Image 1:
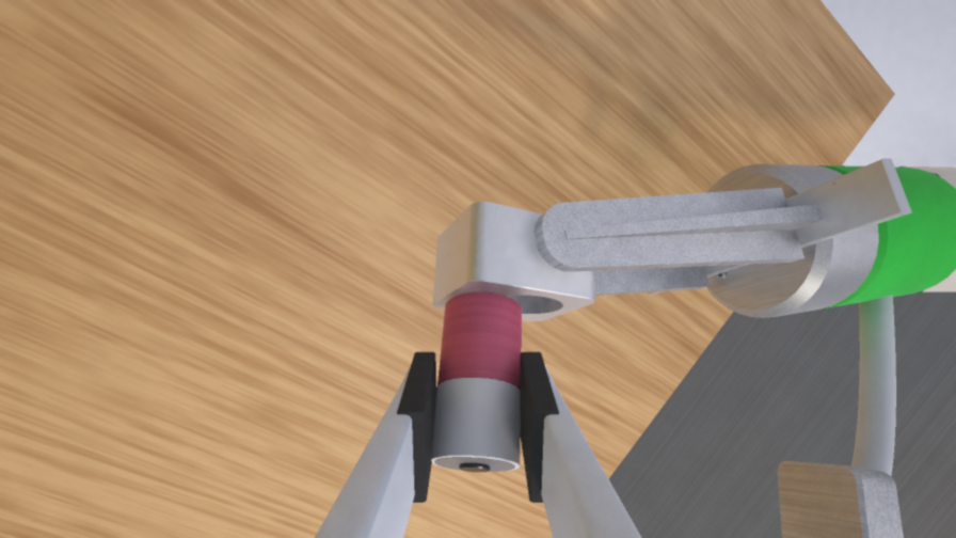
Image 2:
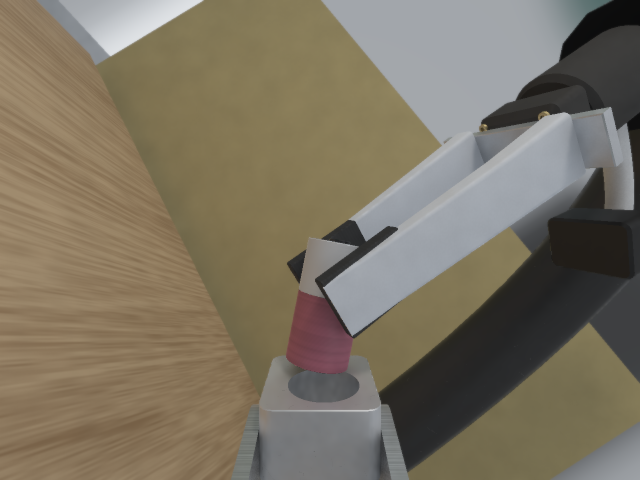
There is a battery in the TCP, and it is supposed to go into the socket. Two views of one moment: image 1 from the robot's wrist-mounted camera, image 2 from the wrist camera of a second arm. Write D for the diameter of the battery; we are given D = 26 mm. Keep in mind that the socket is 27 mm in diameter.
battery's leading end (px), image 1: (483, 308)
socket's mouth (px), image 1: (523, 305)
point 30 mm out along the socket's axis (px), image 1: (521, 394)
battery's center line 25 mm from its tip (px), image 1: (479, 380)
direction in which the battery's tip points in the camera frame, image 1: [0.06, -0.86, 0.50]
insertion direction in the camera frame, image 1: [0.05, -0.95, 0.31]
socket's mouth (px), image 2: (323, 383)
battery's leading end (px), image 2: (316, 361)
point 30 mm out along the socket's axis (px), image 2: (323, 305)
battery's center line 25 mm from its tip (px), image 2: (328, 302)
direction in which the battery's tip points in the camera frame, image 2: [-0.19, 0.98, -0.01]
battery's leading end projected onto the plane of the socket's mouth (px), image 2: (316, 368)
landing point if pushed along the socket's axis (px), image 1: (483, 301)
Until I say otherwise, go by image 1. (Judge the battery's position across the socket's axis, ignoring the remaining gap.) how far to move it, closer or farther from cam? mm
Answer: farther, 3.3 mm
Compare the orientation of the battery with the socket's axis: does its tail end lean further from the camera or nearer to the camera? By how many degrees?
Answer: 12° nearer
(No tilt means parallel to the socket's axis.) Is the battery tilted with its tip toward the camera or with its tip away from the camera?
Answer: It's tilted 12° with its tip away from the camera.
